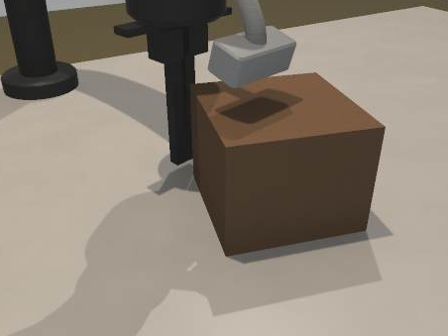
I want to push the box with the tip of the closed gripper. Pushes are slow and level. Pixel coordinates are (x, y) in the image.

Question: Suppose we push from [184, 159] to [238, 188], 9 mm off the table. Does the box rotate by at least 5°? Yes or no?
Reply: Yes
